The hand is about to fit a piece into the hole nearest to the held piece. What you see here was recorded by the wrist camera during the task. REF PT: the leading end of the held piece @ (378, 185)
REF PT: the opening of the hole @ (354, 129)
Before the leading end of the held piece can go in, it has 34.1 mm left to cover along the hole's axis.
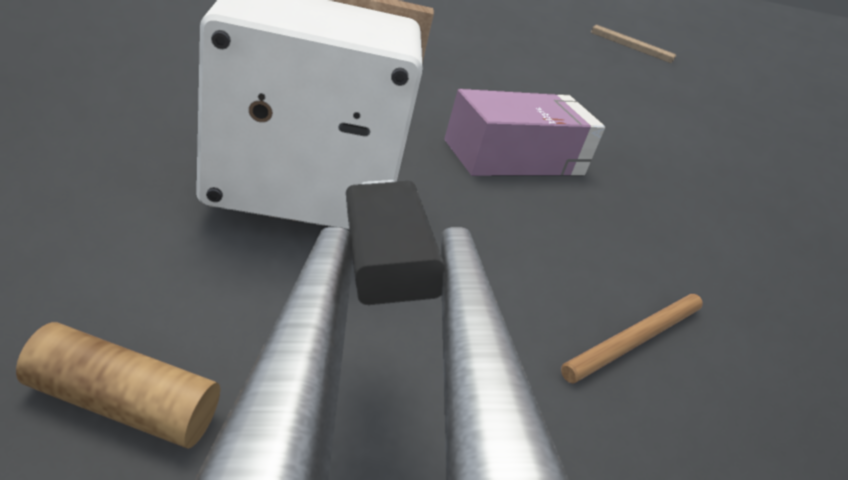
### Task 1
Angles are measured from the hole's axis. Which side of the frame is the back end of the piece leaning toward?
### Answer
Right
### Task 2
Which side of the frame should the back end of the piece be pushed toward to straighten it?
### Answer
Left
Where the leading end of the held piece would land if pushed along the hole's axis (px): (382, 119)
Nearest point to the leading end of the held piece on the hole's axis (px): (344, 196)
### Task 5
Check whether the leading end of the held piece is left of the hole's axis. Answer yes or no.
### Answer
No
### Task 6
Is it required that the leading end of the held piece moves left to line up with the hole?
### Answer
Yes
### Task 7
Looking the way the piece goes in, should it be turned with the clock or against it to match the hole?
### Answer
With it
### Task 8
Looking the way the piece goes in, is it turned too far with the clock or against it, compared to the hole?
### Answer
Against it
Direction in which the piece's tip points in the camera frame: [-0.16, -0.47, 0.87]
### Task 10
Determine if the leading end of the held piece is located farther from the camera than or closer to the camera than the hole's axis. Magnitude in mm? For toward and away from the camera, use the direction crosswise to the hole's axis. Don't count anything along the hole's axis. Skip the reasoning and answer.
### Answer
3.9 mm closer
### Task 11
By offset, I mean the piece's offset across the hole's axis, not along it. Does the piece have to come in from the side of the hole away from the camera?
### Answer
No
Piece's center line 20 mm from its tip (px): (387, 225)
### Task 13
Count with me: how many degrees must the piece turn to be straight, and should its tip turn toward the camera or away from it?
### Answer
8.9 degrees, toward the camera.
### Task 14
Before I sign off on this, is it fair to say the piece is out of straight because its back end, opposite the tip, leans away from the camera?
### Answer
No
